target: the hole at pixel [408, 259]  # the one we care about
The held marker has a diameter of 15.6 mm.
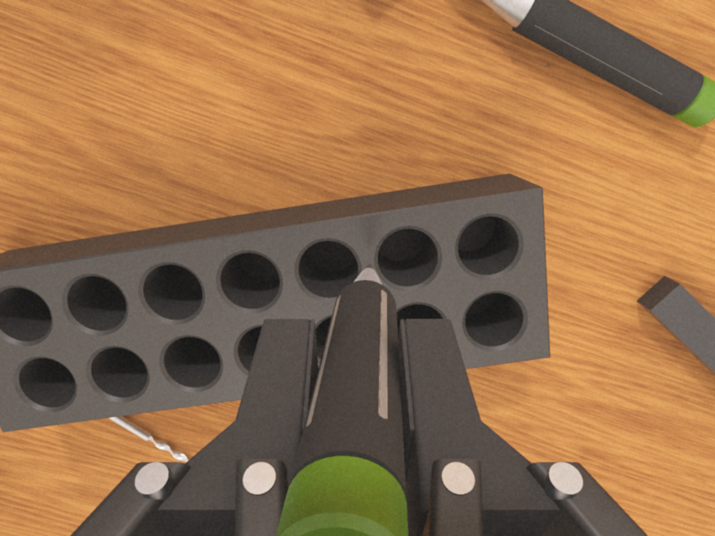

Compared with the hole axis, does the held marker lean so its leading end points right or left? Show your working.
Leading end at (369, 266)
50 mm back along its center line: (363, 334)
If it were straight, that would be at (376, 332)
The difference has a component of 13.4 px left
At about 4.44 px/mm, that's 13.4 / 4.44 = 3.0 mm
Its rear end leans asin(3.0 / 50) = 3° that way, so its leading end points right
Answer: right

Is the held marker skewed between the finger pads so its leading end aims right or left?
right
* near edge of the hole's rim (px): (401, 230)
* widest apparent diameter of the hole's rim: 61 px
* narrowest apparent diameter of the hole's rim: 58 px
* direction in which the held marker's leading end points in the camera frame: [0.06, -0.30, 0.95]
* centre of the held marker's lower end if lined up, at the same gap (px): (410, 265)
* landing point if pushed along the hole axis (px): (369, 260)
